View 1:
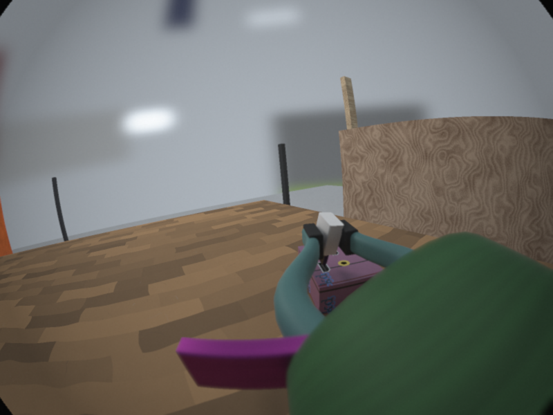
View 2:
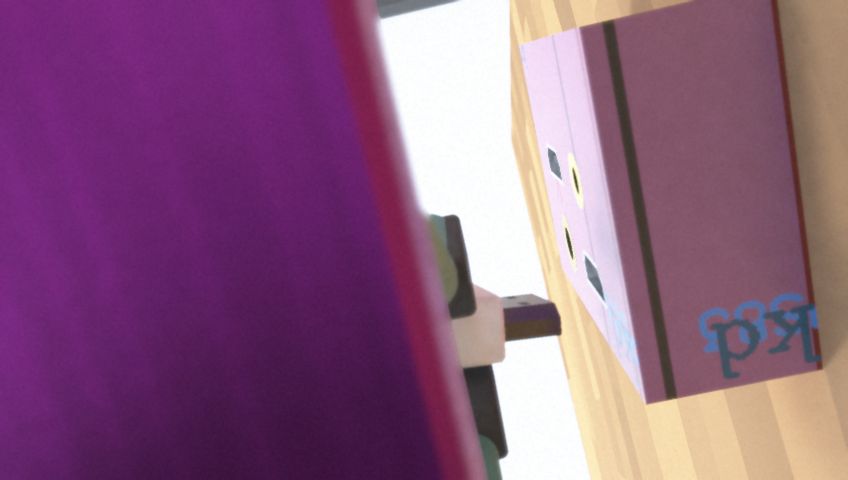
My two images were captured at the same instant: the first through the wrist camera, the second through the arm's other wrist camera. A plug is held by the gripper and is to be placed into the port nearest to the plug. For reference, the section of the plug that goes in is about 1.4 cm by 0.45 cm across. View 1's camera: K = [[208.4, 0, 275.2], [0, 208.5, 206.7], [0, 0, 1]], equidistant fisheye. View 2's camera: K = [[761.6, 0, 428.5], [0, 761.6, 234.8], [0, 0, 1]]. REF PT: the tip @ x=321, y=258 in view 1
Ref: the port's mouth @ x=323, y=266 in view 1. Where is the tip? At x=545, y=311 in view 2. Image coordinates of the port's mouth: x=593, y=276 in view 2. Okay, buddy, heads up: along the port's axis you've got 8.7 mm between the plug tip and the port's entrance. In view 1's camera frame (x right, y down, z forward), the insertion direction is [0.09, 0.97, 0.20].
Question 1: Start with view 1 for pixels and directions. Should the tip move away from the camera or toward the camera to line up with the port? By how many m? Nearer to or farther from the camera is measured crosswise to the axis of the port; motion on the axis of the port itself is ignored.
away, 0.004 m
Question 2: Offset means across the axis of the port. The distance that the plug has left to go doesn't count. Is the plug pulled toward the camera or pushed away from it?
pulled
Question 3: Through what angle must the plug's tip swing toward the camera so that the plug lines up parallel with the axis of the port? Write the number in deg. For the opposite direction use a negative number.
9
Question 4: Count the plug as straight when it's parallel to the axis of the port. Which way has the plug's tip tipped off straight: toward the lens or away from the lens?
Away from the lens, by 9°.
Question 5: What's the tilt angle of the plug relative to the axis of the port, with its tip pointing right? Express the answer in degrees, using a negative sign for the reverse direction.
-13
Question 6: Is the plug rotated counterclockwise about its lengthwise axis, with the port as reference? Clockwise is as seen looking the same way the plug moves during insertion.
yes
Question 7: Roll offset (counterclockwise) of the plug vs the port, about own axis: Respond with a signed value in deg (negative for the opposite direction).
7
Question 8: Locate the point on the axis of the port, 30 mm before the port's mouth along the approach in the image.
x=323, y=226
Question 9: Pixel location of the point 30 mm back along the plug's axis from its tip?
x=330, y=218
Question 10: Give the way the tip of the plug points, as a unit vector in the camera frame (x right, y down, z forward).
[-0.09, 0.91, 0.40]
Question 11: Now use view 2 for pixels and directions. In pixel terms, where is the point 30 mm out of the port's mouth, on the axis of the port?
x=405, y=315
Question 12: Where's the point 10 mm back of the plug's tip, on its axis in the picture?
x=481, y=319
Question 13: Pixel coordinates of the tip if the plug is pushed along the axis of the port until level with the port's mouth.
x=601, y=300
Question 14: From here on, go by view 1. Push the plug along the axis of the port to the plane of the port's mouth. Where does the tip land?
x=321, y=269
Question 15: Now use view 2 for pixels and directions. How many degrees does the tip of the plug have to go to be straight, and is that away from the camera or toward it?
15°, toward the camera
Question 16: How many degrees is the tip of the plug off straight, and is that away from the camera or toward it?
15°, away from the camera
